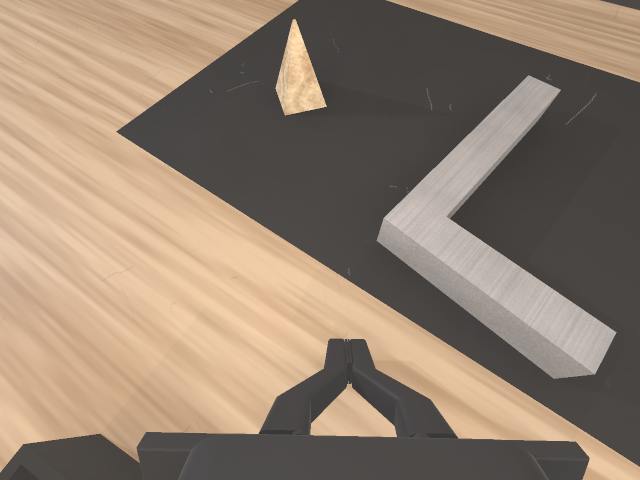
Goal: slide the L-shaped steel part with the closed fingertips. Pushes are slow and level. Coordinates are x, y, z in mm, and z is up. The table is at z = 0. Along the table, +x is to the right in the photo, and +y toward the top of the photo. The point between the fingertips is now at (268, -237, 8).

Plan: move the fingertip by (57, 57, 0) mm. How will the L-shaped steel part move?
It slides along with almost no turn.
